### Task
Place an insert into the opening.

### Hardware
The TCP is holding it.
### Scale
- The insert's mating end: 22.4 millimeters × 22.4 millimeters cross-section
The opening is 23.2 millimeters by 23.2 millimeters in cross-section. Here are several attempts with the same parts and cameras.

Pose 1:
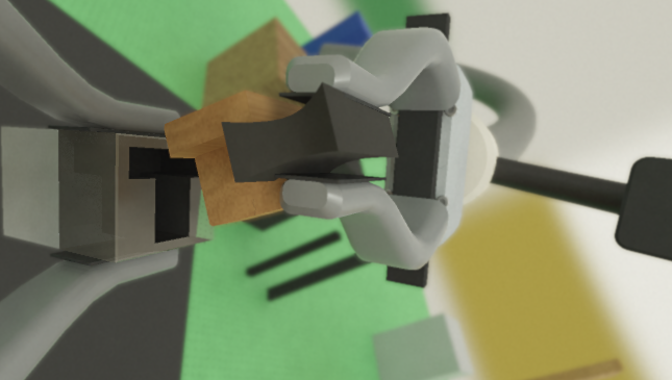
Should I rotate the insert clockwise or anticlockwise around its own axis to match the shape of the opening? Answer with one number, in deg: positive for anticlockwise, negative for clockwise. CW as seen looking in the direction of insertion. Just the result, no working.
0.0
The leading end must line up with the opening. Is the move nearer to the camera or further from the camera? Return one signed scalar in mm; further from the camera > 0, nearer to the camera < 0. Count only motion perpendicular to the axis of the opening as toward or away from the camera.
2.6

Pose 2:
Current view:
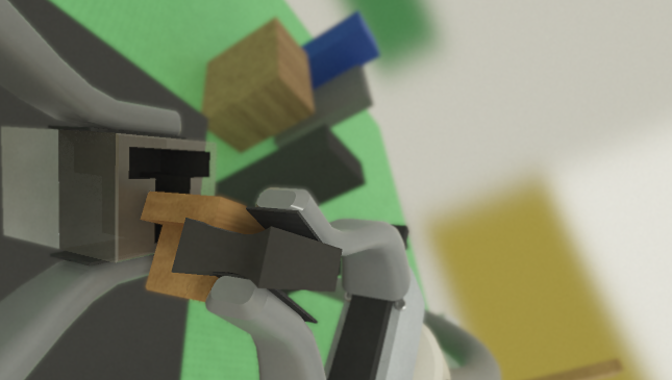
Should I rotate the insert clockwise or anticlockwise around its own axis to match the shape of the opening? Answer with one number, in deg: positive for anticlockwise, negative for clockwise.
19.0
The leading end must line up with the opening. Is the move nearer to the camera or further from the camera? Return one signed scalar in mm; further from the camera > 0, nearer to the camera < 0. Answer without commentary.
-2.9

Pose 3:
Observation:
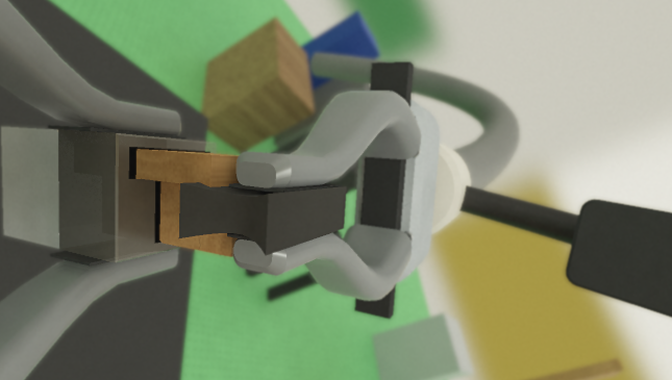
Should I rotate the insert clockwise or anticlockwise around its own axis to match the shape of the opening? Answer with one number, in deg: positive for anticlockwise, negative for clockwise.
0.0
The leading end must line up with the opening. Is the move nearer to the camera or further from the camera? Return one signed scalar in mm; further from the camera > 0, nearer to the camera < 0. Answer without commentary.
0.0

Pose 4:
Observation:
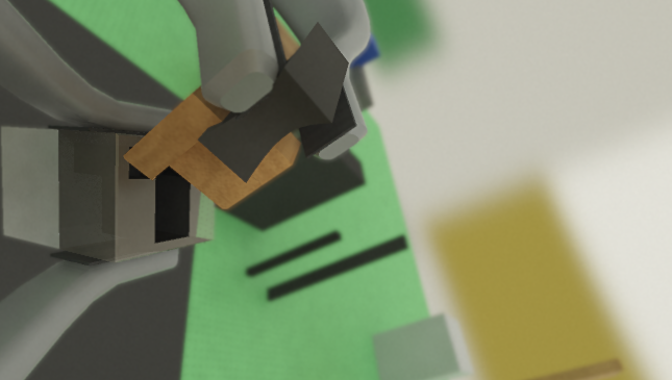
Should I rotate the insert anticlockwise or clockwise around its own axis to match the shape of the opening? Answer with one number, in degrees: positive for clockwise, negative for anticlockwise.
37.8
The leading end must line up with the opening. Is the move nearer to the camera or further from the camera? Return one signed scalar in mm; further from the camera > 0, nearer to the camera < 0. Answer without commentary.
5.2

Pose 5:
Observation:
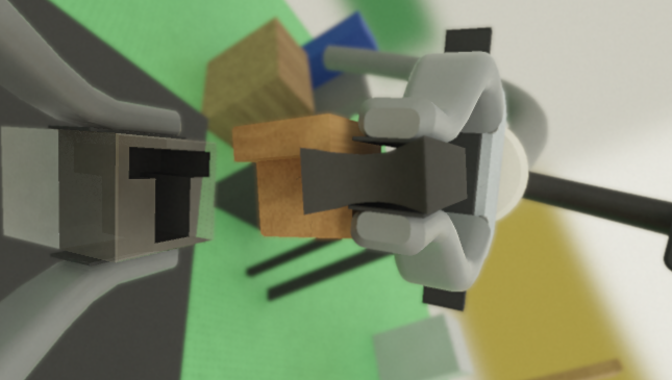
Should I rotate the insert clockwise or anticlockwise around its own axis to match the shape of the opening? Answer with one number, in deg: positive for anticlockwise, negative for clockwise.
0.0
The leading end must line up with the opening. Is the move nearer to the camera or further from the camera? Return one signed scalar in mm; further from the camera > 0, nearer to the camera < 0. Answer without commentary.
1.0

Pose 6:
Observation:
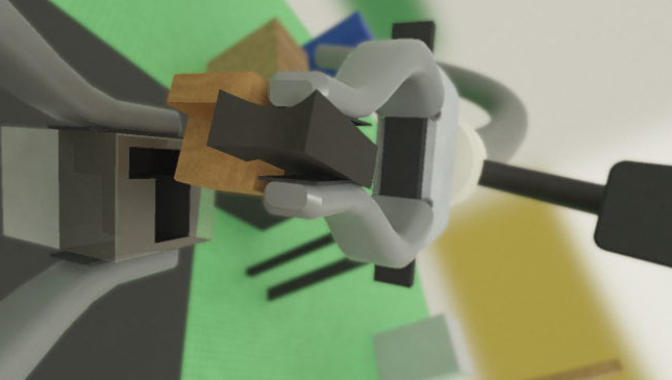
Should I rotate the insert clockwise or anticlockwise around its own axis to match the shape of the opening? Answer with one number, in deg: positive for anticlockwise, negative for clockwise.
14.0
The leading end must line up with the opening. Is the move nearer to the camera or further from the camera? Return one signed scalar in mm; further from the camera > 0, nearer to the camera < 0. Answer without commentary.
1.2

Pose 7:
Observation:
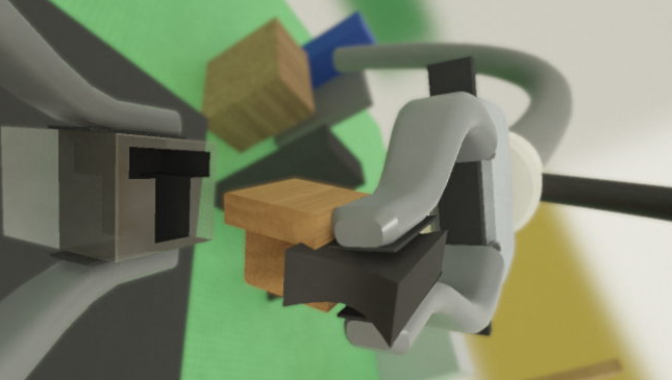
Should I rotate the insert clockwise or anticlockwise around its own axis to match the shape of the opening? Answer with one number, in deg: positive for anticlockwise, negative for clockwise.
-6.4
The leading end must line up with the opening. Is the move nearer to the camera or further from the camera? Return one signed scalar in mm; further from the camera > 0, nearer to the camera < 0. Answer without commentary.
-2.1

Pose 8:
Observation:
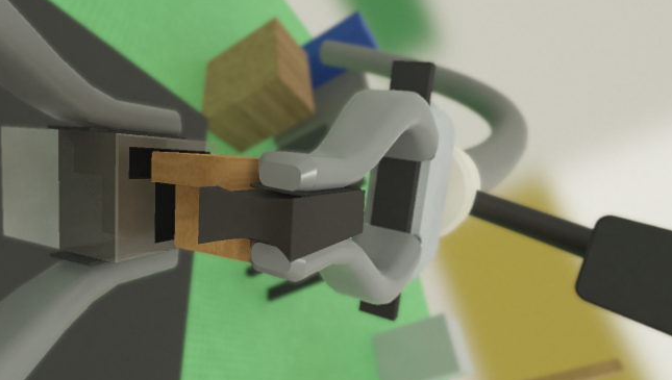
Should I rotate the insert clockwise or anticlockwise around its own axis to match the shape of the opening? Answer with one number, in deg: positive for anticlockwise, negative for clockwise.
0.0
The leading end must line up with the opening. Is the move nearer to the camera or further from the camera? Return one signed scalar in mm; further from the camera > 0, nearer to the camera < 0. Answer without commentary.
0.3
